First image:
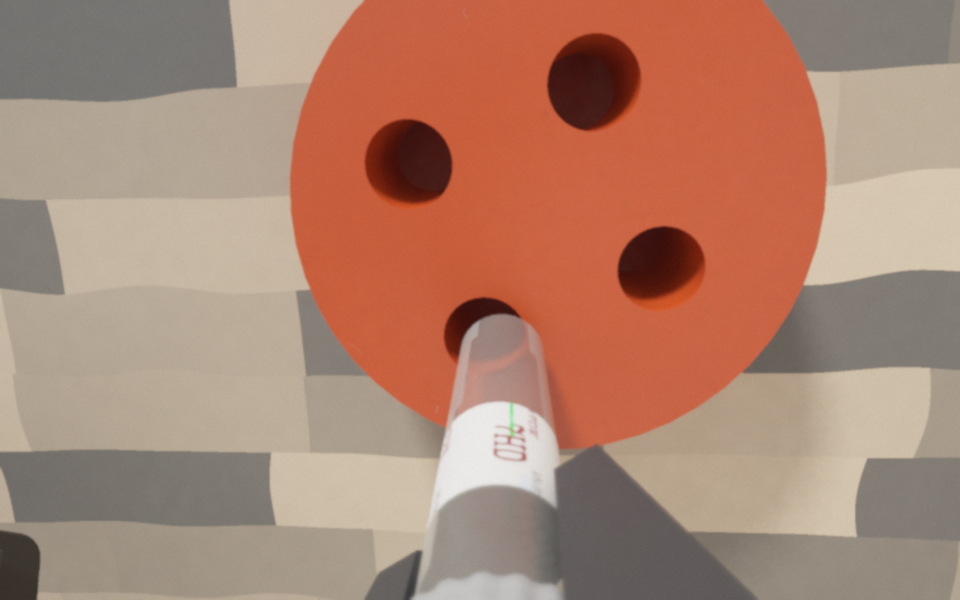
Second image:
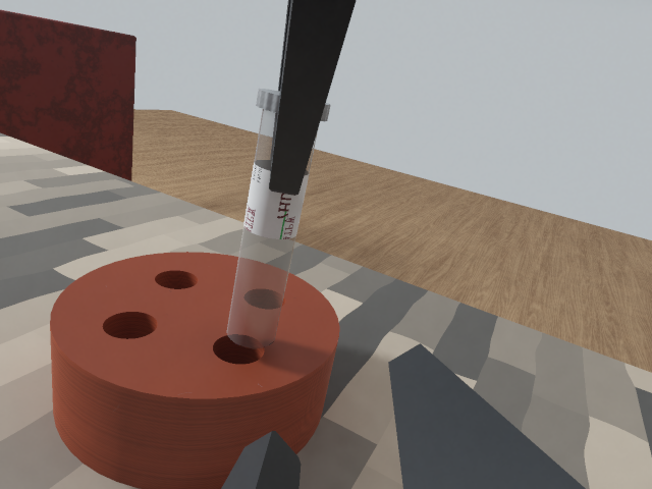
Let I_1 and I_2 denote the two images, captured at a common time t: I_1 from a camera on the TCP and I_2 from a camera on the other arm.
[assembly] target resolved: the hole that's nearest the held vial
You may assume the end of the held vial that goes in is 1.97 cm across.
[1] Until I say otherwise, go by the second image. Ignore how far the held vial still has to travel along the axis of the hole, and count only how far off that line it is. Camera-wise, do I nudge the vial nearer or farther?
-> nearer
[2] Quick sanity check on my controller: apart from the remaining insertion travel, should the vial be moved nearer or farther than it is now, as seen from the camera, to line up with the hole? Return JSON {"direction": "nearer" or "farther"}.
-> {"direction": "nearer"}
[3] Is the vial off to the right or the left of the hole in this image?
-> The right
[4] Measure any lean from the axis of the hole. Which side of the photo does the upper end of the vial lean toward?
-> The right.
